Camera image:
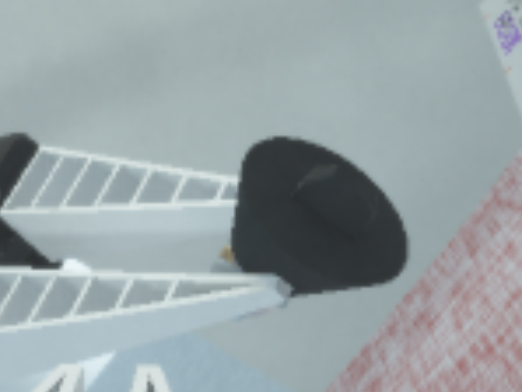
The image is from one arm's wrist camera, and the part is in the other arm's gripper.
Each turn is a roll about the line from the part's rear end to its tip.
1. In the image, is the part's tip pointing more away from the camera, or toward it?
toward
